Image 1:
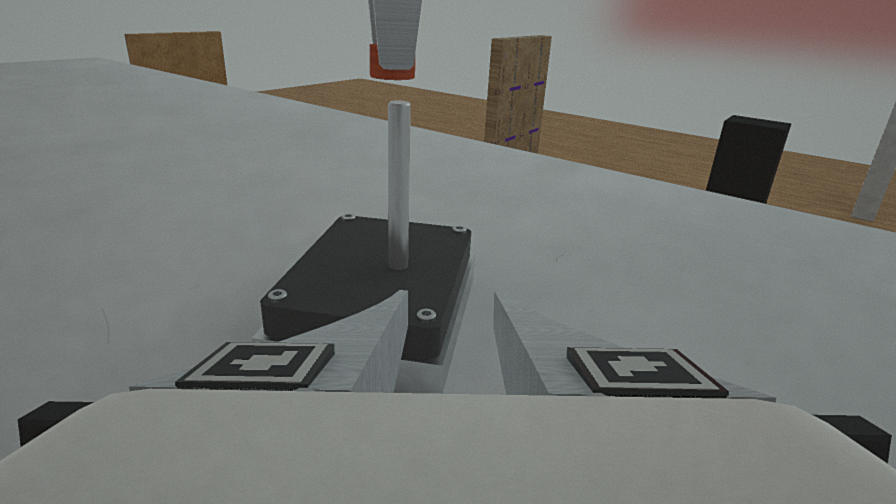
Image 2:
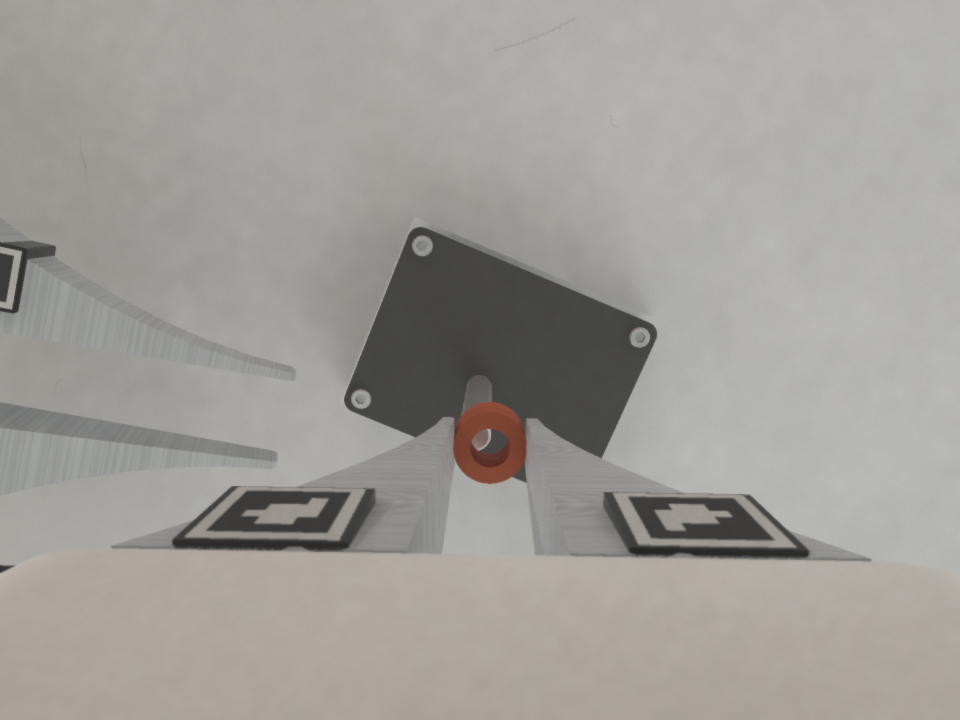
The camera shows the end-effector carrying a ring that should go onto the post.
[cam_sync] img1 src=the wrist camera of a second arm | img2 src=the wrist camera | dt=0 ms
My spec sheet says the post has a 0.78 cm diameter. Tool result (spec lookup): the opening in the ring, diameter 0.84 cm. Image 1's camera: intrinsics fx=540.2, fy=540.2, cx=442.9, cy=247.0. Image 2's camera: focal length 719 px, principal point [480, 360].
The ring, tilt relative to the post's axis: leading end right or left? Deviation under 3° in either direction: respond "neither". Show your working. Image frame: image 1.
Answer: Leading end at [392, 77]
10 mm back along its center line: [392, 46]
If it were straight, that would be at [392, 46]
The difference has a component of 0.0 px right
At about 2.98 px/mm, that's 0.0 / 2.98 = 0.0 mm
Its rear end leans asin(0.0 / 10) = 0° that way
Final answer: neither

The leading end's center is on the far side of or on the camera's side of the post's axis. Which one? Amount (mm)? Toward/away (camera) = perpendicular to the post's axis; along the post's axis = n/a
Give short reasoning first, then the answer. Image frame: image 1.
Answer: Image 1: leading end at [392, 77], post at [399, 102]
Image 2: leading end at [489, 435], post at [474, 435]
Let g be the gap along the axis, d the offset away from image 1's camera, and s the offset to the right in image 1
s ≈ -2.4 mm
In image 1 it looks 8.2 mm out along the axis: 0.98 g + 0.18 d = 8.2
In image 2 it looks 3.3 mm across the axis (right is positive): 1.0 d - 0.04 s = 3.3
Solving: g = 7.8 mm, d = 3.2 mm
Final answer: Far side, 3.2 mm

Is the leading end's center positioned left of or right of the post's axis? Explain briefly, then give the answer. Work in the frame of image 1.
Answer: Leading end at [392, 77], post at [399, 102]
Gap along the axis ≈ 7.8 mm
Pushed straight on, it lands at [392, 100]
Its miss has a component of 6.9 px left
Scale that way ≈ 2.88 px/mm
Offset = 6.9 / 2.88 = 2.4 mm
Final answer: Left

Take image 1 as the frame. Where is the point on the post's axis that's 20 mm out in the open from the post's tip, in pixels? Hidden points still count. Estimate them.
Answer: [399, 40]

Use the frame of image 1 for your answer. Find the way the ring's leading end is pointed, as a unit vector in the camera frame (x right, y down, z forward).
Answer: [-0.04, 0.91, 0.41]

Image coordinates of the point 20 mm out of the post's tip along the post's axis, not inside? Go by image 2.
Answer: [472, 459]

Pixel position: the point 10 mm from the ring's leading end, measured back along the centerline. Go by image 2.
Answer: [490, 447]

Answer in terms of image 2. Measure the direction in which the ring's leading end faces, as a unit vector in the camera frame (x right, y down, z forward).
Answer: [-0.01, -0.15, 0.99]

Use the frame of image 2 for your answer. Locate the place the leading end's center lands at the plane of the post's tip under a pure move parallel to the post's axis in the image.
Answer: [489, 427]
